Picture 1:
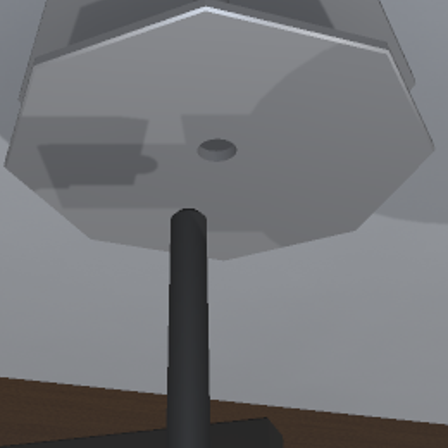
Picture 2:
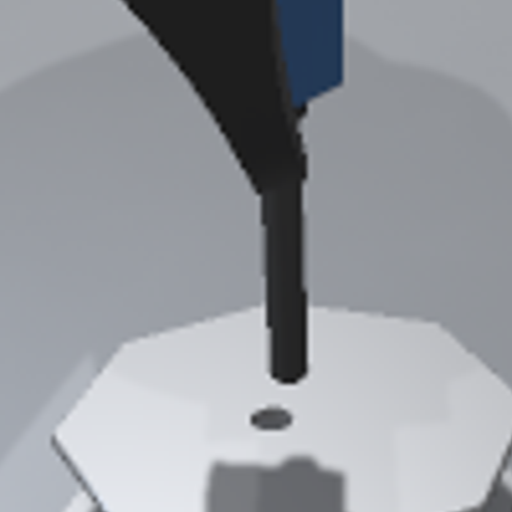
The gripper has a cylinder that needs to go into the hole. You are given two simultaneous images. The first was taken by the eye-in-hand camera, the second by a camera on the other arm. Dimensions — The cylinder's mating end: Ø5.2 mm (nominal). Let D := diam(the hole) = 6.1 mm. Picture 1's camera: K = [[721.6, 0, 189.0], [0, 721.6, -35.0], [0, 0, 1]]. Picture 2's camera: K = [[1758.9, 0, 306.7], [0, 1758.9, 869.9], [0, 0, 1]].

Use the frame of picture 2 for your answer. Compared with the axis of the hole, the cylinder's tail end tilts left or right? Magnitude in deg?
0°
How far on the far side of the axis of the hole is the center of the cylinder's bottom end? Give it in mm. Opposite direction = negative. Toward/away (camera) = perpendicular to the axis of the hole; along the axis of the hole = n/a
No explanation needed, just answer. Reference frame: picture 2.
-4.5
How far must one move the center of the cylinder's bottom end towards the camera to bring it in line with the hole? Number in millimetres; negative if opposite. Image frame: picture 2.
-4.5
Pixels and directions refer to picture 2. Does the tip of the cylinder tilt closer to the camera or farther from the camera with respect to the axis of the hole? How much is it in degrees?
0°
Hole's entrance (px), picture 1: x=216, y=150
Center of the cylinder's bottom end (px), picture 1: x=188, y=214
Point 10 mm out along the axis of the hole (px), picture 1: x=218, y=210
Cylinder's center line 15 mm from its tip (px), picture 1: x=188, y=319
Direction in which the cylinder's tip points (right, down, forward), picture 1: [0.00, -0.67, 0.74]
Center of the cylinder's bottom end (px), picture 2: x=289, y=377
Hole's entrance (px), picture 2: x=271, y=419
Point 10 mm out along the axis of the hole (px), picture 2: x=268, y=355
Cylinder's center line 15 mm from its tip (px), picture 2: x=285, y=273
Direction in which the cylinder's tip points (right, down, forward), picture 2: [0.03, 0.69, 0.72]
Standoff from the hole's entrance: 9.0 mm
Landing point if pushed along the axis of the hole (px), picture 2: x=291, y=435
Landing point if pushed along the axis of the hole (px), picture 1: x=188, y=160
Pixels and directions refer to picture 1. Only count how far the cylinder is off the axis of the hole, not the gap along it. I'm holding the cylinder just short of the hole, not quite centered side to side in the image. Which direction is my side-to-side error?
Leftward.
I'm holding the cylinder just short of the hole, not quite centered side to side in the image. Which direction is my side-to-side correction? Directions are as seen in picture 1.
Rightward.
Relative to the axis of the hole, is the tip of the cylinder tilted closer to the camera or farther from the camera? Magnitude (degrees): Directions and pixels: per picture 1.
0°
